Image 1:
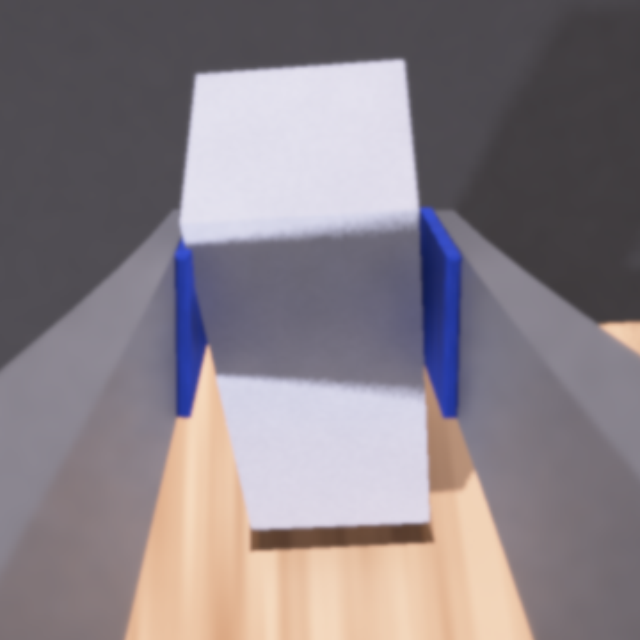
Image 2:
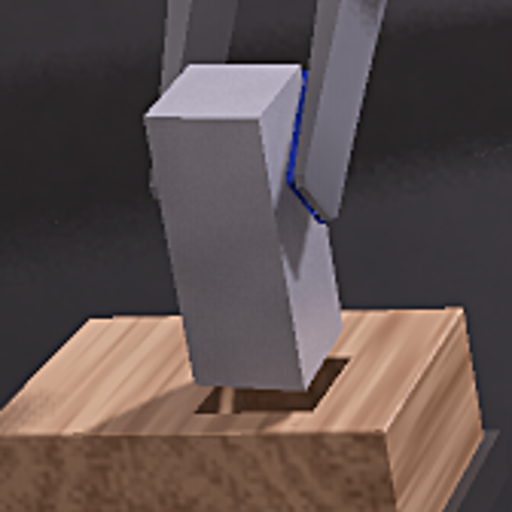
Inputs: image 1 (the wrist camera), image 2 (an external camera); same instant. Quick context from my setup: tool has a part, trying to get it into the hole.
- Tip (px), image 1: (338,448)
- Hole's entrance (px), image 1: (337,461)
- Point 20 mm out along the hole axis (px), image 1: (335,392)
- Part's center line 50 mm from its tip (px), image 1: (306,194)
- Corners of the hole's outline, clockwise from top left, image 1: (248,388), (416,380), (435,543), (250,551)
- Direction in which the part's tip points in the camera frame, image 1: [0.10, 0.73, 0.68]
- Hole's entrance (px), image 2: (273,385)
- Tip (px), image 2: (269,356)
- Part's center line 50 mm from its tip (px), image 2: (230,130)
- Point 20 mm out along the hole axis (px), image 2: (257,291)
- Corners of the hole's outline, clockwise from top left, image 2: (237,359), (352,357), (313,412), (193,413)
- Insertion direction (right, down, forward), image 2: [0.16, 0.96, 0.21]
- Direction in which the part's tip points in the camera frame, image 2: [0.15, 0.93, 0.34]
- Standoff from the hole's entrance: 5.7 mm
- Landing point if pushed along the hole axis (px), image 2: (274,383)
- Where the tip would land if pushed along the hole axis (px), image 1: (338,467)
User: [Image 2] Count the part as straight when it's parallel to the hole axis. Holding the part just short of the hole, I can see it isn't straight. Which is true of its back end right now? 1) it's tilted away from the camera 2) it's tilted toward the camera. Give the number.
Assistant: 2
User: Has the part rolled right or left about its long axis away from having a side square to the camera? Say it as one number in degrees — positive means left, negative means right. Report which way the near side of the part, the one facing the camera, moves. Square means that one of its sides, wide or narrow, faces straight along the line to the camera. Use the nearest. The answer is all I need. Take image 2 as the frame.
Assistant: 25.3
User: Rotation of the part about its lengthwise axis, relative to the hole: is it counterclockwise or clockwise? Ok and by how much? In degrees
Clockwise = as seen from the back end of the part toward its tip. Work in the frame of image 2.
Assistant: Clockwise, 2.0°
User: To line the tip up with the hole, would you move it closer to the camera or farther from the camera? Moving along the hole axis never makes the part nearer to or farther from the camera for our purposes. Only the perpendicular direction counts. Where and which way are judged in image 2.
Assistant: Closer
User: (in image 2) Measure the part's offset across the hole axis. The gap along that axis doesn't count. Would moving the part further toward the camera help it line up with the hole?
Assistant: Yes
